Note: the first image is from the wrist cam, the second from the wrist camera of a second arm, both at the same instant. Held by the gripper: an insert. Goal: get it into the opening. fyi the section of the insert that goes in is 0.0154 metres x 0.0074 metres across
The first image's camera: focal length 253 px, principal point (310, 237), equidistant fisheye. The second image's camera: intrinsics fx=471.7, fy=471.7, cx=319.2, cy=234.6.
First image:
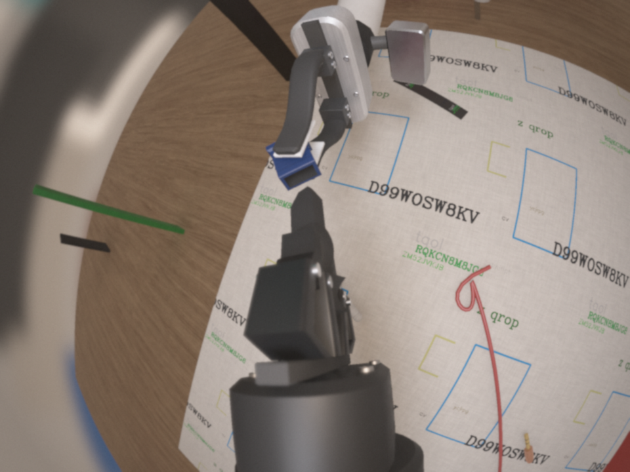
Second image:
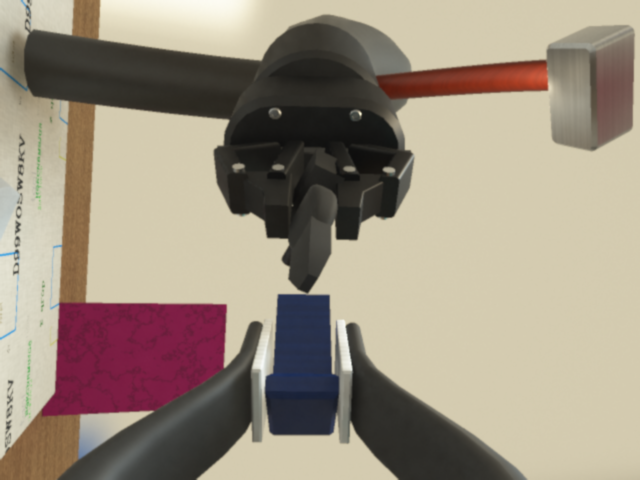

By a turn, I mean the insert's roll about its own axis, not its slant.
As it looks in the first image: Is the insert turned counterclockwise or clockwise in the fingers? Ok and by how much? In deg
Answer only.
counterclockwise, 26°

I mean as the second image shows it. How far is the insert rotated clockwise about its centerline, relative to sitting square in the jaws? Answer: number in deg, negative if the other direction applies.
26

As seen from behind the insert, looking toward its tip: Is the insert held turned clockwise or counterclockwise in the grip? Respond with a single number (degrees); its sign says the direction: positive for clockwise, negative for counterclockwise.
-26

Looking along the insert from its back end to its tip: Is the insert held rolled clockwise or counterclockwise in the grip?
counterclockwise
